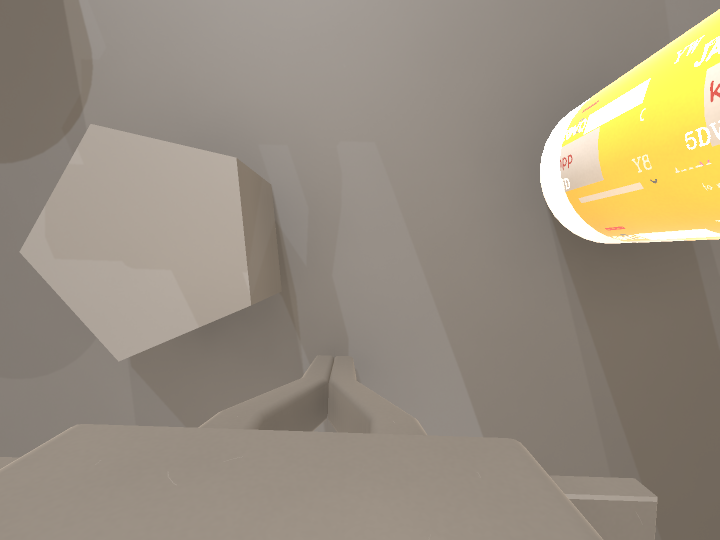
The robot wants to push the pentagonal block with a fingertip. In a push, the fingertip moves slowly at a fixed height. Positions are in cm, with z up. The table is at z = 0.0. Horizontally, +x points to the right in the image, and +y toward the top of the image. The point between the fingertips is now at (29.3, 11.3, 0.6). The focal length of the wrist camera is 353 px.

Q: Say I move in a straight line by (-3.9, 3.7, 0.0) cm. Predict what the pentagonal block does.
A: It slides along with almost no turn.
